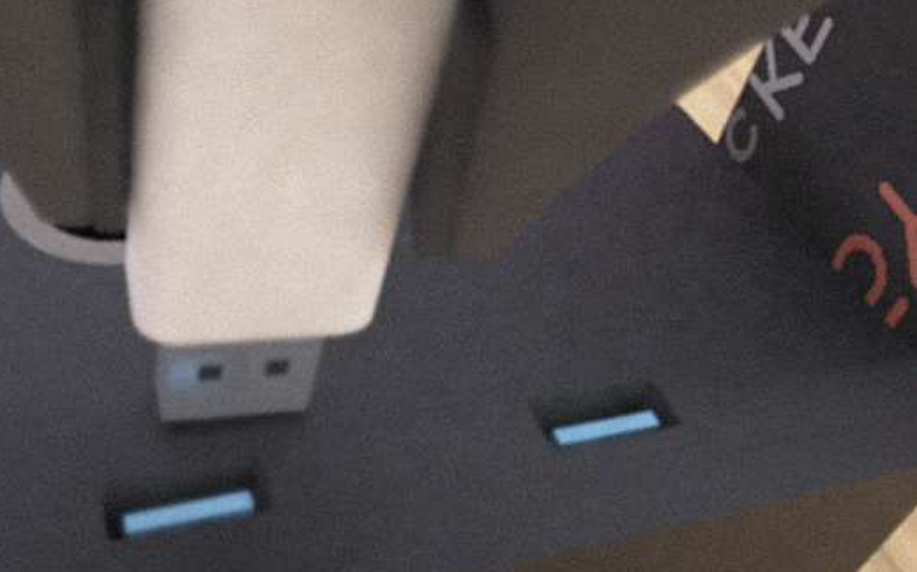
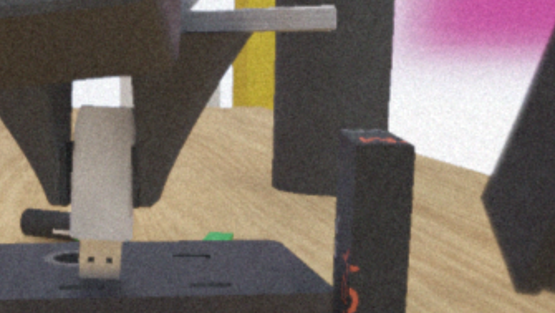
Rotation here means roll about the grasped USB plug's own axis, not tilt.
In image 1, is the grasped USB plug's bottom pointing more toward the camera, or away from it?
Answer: away
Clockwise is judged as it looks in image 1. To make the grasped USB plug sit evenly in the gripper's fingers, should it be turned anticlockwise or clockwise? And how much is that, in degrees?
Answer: clockwise, 14.6°
